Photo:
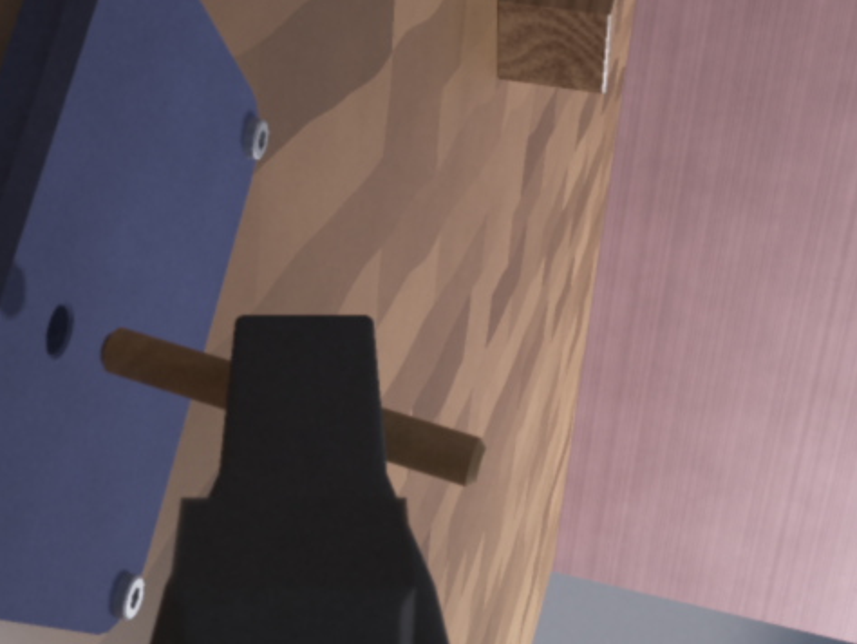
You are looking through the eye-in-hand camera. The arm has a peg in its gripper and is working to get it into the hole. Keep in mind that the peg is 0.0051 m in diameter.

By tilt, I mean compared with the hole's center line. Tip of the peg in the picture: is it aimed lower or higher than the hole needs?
higher
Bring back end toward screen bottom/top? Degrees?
Toward screen top, 5.0°
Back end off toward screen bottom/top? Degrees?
Toward screen bottom, 5.0°
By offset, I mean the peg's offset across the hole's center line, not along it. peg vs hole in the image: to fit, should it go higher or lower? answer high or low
high
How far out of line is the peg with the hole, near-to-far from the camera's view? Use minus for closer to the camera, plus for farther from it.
-2 mm
